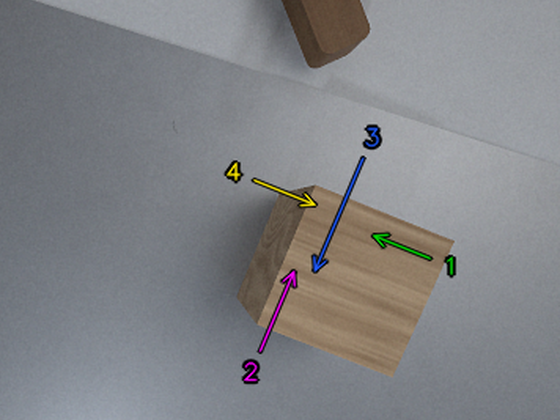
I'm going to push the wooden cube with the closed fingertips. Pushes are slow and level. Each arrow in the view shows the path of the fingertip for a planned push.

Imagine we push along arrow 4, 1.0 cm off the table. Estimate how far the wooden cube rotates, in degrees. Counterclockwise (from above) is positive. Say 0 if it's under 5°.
-25
